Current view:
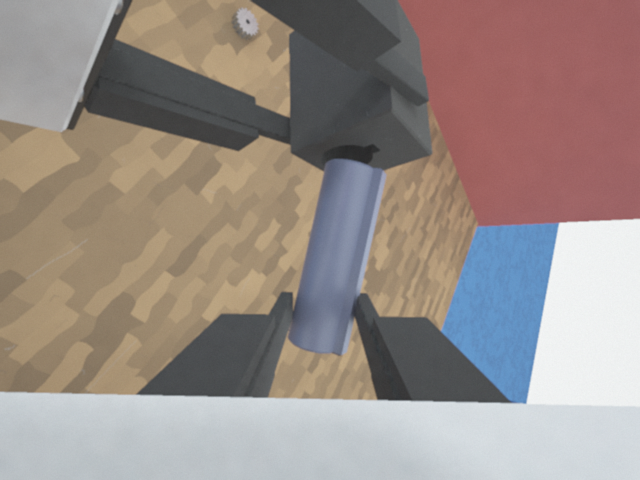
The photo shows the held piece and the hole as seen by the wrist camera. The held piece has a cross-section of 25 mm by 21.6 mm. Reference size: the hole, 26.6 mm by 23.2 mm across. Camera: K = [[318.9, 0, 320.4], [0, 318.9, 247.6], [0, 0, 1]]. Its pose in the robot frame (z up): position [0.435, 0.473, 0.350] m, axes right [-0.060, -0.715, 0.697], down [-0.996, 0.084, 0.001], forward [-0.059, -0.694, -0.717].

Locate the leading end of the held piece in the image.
(351,167)
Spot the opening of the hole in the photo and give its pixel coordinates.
(346,158)
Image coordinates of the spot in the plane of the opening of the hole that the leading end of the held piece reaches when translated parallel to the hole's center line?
(350,148)
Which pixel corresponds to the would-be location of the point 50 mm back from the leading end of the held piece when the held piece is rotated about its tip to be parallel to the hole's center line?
(358,289)
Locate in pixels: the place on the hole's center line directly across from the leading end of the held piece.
(347,176)
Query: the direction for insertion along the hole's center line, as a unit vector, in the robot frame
[0.96, -0.21, -0.18]
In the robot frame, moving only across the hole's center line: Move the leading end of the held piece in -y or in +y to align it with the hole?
-y
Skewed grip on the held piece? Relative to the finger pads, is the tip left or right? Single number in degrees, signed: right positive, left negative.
12
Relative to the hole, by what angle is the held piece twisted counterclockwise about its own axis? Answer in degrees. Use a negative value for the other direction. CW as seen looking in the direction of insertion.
-12
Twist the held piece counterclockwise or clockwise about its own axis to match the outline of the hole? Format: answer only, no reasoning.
counterclockwise
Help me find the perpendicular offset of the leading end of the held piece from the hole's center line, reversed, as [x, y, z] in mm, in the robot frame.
[-2.4, -5.3, -7.0]
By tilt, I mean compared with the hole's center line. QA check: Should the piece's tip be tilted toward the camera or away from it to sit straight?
The tip should be tilted 11° away from the camera.
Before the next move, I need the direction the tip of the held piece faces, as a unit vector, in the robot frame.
[0.96, -0.23, 0.16]
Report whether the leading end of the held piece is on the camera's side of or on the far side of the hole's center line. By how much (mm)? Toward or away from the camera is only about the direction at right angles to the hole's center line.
camera's side, 8.9 mm
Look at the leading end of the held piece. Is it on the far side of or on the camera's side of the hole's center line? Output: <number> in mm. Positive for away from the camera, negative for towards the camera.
-8.9
